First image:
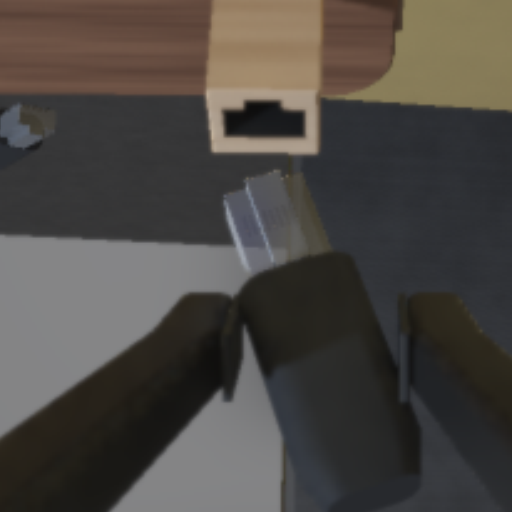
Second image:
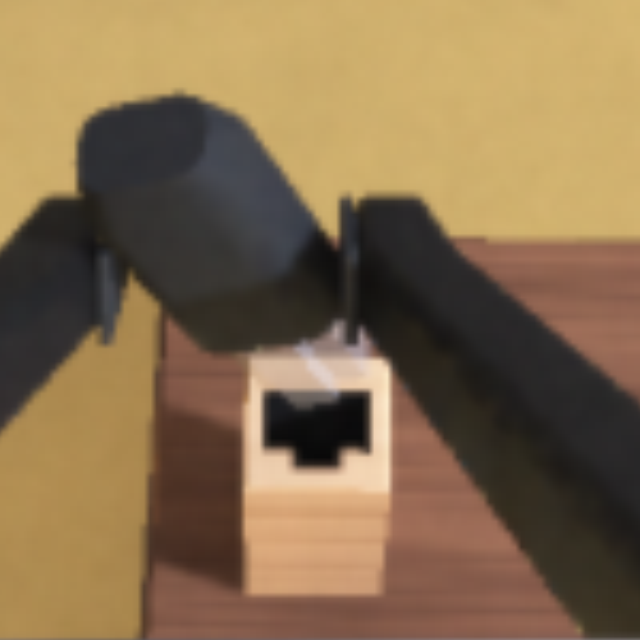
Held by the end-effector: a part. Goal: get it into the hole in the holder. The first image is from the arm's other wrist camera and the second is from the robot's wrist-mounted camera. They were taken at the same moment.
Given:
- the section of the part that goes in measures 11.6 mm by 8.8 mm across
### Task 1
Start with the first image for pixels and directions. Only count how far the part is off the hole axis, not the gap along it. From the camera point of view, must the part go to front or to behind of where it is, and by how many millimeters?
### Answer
To front, 3 mm
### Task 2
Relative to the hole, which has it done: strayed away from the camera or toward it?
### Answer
away
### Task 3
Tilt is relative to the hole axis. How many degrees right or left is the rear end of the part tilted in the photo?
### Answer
19.3° right.
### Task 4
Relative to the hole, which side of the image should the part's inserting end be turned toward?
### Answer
Right
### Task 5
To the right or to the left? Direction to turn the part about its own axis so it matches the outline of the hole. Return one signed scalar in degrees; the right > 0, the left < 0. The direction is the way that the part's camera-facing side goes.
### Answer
0.9
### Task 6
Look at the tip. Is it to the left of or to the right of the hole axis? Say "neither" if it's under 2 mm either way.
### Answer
neither
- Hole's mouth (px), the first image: (264, 123)
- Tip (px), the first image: (264, 195)
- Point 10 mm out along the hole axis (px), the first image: (261, 180)
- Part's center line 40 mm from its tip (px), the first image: (354, 442)
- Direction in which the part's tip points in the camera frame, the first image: [-0.33, -0.76, 0.56]
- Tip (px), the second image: (315, 356)
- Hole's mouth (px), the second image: (317, 420)
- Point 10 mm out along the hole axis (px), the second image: (317, 384)
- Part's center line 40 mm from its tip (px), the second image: (174, 183)
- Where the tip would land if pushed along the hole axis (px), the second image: (314, 396)
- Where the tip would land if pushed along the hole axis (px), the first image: (267, 135)
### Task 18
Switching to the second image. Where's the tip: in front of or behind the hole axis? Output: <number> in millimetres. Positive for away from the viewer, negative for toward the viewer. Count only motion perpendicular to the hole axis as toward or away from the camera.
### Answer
3
